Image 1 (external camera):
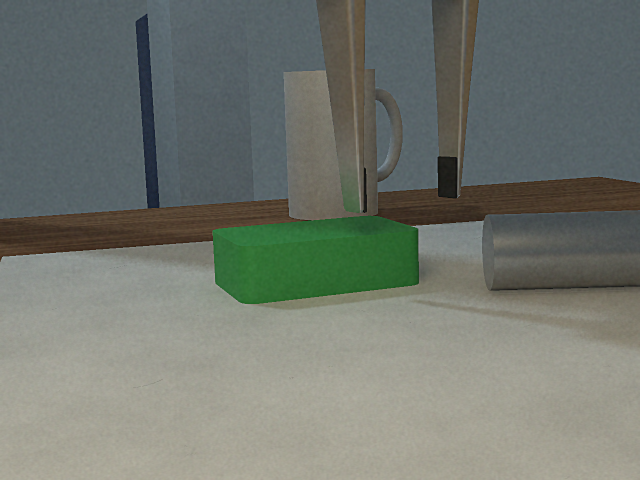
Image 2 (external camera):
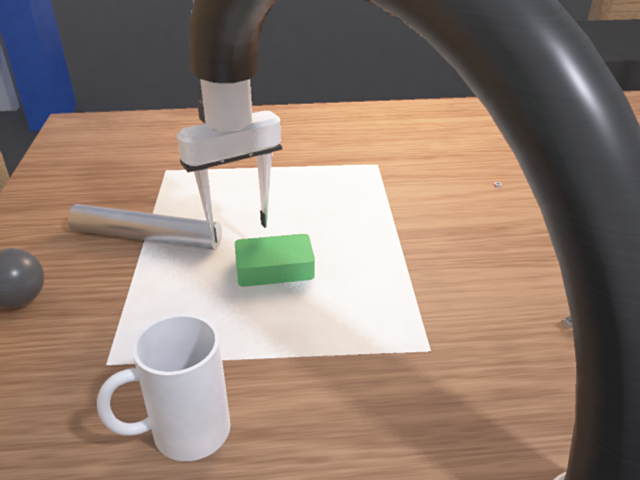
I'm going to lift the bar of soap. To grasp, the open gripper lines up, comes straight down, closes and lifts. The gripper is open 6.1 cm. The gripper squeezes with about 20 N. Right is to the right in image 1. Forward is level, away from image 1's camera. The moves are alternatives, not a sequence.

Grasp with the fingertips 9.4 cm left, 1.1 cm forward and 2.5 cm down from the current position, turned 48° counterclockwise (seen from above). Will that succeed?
No

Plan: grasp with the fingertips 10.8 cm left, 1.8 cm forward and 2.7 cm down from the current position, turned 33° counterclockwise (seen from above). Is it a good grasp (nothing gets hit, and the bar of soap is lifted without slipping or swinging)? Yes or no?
No

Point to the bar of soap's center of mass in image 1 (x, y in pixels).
(314, 256)

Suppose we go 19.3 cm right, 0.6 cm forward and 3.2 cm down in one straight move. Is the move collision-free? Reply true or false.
false
